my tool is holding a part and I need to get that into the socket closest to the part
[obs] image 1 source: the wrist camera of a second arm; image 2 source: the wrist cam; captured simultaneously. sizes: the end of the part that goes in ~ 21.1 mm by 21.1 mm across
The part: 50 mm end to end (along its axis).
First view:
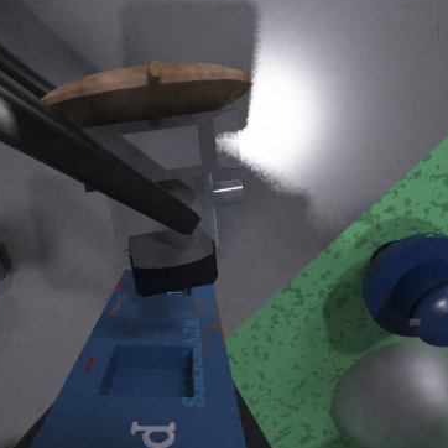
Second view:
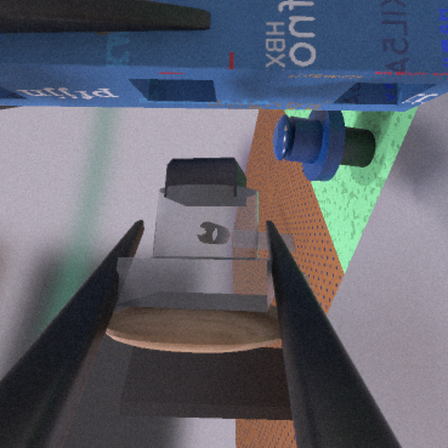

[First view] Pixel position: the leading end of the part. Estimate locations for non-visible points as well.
[173, 278]

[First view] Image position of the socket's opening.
[150, 367]

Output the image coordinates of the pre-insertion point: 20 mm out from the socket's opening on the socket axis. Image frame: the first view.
[150, 302]

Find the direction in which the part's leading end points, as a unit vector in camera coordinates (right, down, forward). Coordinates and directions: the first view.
[0.13, 0.92, 0.38]

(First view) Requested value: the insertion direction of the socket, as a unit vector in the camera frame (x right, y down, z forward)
[-0.04, 0.93, 0.37]

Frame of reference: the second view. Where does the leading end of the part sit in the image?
[210, 165]

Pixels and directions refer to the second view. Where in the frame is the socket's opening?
[177, 91]

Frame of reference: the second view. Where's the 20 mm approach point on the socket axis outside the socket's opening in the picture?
[174, 154]

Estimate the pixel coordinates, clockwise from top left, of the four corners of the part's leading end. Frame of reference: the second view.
[172, 158], [234, 157], [243, 171], [190, 172]

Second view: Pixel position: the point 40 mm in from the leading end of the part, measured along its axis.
[203, 302]

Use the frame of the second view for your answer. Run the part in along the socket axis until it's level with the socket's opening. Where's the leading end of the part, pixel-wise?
[211, 97]

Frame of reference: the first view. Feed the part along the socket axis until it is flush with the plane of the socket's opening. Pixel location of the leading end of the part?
[172, 348]

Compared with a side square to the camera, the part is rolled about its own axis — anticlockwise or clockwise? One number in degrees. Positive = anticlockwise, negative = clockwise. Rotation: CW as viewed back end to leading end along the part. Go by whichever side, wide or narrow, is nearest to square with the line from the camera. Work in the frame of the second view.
14

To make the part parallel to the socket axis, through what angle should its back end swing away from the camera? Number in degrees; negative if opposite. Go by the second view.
9

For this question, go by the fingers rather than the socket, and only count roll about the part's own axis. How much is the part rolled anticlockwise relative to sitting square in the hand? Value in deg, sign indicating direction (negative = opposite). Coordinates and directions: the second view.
10

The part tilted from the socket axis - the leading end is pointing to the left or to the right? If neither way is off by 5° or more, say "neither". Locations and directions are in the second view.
neither

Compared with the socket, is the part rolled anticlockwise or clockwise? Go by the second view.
Anticlockwise

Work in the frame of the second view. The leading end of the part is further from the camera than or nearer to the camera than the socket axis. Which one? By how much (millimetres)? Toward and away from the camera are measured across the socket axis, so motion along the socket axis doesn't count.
Further, 4.3 mm

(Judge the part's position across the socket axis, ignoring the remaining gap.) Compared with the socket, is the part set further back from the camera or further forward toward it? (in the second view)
Further back

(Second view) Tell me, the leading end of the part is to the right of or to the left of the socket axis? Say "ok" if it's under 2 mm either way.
Right

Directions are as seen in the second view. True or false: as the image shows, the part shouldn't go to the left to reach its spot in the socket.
False

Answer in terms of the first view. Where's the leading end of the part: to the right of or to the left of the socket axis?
Right

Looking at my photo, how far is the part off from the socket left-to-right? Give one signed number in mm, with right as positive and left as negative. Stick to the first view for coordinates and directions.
+6.3 mm

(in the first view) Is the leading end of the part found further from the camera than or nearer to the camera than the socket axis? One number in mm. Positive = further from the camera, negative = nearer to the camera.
10.2

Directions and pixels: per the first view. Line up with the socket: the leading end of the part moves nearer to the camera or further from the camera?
Nearer
